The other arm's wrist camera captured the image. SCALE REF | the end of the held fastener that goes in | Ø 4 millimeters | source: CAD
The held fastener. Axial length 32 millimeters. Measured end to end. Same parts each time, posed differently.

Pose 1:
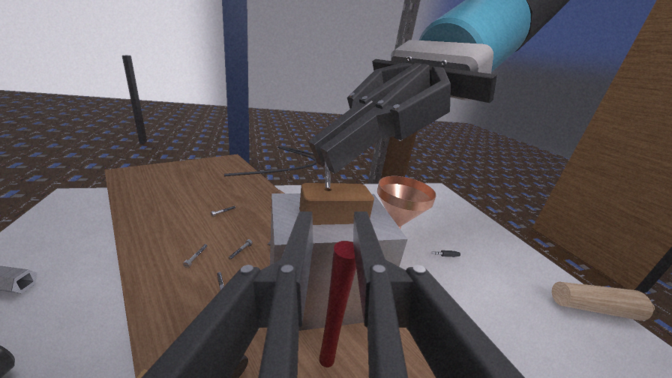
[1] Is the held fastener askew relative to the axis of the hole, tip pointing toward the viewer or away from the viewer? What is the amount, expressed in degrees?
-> 3 degrees toward

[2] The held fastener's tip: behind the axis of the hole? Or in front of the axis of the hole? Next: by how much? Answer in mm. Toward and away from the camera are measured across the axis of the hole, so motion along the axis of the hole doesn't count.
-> 1.2 mm behind

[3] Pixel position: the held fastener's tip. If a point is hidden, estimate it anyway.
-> [327, 187]

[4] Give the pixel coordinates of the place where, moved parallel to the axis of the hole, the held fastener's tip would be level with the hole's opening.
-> [327, 188]

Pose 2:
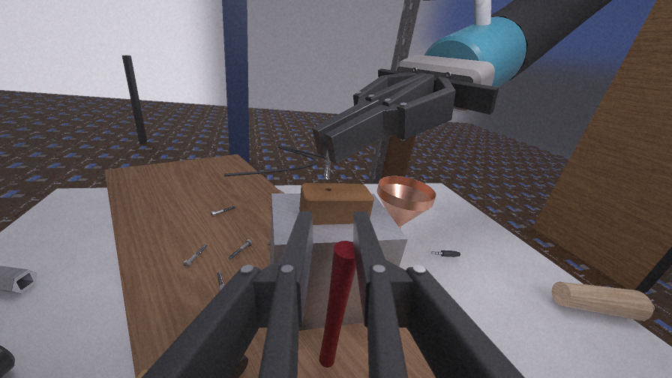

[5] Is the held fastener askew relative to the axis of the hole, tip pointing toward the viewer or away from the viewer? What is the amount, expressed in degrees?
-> 10 degrees toward

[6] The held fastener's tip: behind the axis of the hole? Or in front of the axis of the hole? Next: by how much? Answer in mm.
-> 1.7 mm in front

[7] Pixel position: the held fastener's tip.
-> [326, 178]

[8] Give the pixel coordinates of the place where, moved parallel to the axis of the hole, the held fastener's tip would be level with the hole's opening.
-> [325, 189]

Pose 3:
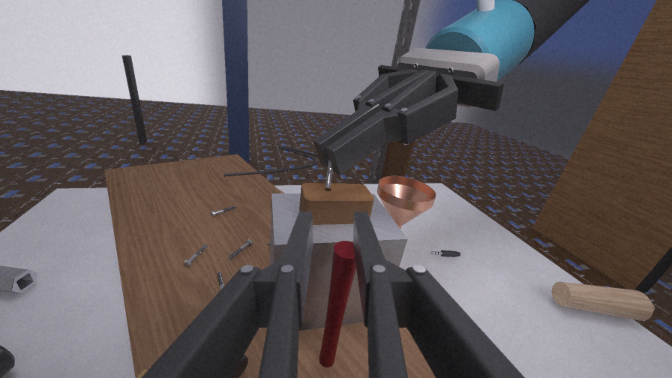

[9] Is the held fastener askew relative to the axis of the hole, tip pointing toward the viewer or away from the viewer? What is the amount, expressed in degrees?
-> 0 degrees

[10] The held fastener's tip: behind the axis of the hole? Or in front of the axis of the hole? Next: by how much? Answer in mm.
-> 0.0 mm

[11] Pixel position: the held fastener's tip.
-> [327, 187]

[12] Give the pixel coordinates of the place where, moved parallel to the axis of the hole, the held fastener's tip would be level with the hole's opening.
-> [327, 189]

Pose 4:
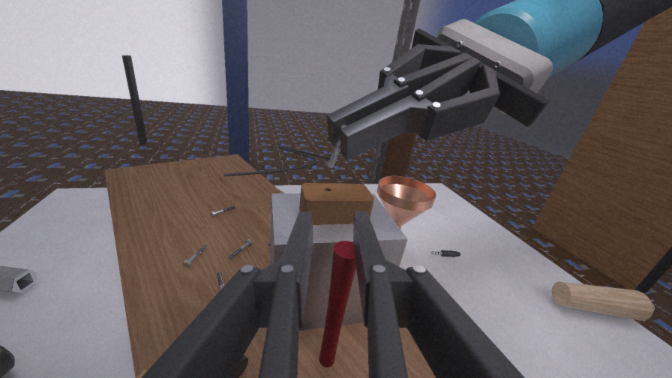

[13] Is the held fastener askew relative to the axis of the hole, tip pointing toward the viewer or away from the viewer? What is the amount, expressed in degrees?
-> 13 degrees away

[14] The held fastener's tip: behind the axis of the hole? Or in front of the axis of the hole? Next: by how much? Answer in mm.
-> 9.1 mm in front

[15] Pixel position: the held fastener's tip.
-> [330, 166]

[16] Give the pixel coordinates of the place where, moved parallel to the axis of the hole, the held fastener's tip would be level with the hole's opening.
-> [326, 194]

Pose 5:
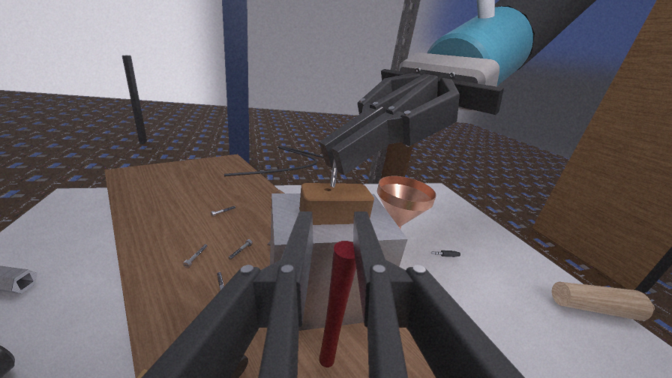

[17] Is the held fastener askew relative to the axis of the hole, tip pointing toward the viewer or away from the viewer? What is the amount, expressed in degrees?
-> 3 degrees away

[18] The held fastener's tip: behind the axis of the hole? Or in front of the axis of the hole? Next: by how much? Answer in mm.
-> 6.2 mm behind

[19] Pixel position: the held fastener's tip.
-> [332, 186]

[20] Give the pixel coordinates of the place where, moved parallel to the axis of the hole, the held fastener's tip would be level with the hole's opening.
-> [332, 186]

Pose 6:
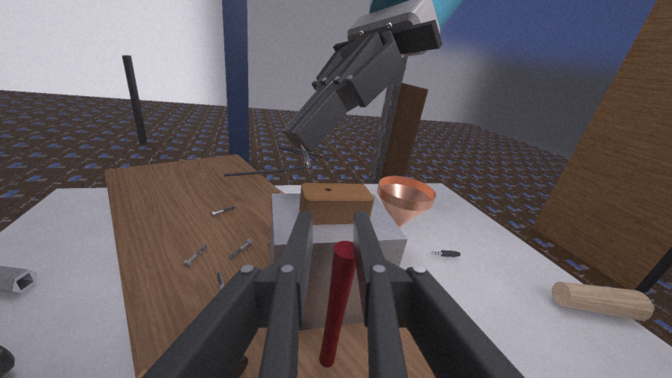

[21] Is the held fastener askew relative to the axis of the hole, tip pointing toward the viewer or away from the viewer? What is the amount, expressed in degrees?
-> 1 degree away

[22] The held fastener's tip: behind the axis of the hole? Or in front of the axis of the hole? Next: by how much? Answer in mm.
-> 29.5 mm behind

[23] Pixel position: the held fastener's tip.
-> [308, 166]

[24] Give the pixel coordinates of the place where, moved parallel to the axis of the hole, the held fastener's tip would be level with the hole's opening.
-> [308, 171]
